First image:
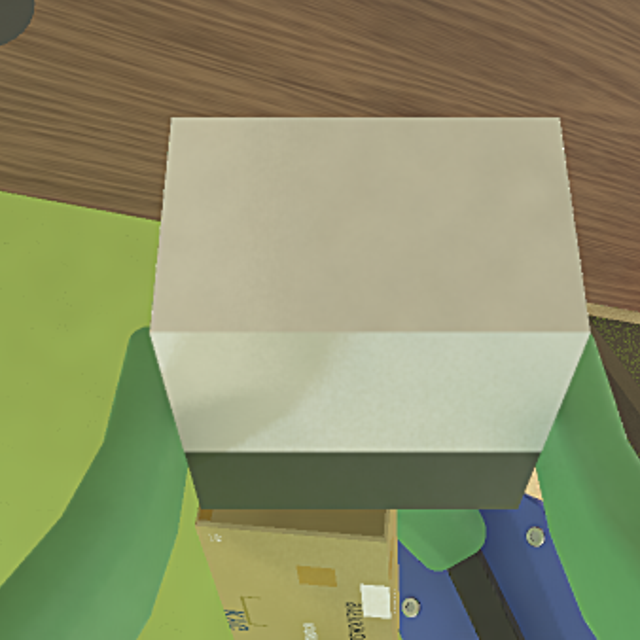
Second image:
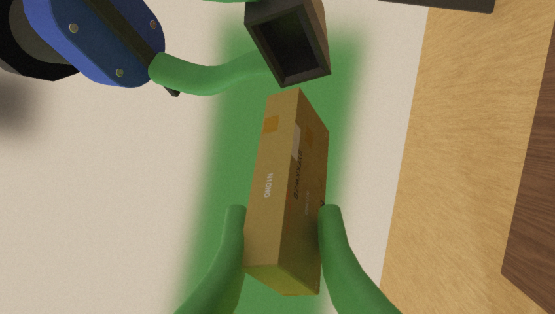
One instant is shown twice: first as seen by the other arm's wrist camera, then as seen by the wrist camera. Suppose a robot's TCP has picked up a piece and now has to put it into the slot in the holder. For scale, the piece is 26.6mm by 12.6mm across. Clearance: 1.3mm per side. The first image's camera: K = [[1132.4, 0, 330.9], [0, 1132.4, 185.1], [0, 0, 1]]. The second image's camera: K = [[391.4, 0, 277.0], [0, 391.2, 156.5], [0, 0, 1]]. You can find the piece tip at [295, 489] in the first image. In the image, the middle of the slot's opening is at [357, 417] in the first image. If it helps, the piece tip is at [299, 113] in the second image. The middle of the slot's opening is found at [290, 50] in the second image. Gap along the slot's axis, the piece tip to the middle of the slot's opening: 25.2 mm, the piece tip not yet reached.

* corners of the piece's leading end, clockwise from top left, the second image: [269, 95], [298, 86], [327, 130], [300, 136]
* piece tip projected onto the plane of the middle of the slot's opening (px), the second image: [297, 65]
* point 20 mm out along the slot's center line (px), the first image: [355, 475]
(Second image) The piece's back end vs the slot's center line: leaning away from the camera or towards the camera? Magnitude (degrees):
towards, 1.1°
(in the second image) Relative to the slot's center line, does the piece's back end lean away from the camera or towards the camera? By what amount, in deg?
towards, 1.1°
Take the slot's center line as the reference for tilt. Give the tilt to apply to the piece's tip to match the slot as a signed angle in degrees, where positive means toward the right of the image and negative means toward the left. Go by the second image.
-7.2°
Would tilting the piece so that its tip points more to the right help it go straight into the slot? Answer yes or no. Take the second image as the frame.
no
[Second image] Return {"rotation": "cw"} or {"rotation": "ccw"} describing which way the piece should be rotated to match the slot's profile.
{"rotation": "cw"}
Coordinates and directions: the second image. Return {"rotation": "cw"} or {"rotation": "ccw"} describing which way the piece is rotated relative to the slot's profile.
{"rotation": "ccw"}
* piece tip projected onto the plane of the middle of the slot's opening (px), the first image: [290, 418]
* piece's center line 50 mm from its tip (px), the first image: [319, 620]
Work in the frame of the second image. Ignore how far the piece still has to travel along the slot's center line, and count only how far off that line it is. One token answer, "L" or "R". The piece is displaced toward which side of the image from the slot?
R
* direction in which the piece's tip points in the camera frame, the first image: [-0.06, -0.65, -0.75]
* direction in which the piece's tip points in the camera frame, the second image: [0.12, -0.83, 0.55]
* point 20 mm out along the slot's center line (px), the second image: [292, 89]
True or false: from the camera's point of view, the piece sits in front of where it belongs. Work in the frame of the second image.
False
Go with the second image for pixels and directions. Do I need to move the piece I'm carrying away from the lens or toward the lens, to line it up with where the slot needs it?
I need to move it toward the lens.
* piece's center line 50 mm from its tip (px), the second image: [285, 240]
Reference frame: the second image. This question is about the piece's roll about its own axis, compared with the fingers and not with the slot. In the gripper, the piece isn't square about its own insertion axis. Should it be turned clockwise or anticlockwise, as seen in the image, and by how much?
clockwise, 29.1°
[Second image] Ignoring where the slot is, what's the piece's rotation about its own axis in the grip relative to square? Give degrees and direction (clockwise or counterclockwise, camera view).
29.1° counterclockwise
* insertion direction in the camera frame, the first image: [0.00, -0.57, -0.82]
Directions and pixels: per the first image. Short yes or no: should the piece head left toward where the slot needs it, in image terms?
No
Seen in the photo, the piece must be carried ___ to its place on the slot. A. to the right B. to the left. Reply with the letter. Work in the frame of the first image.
A
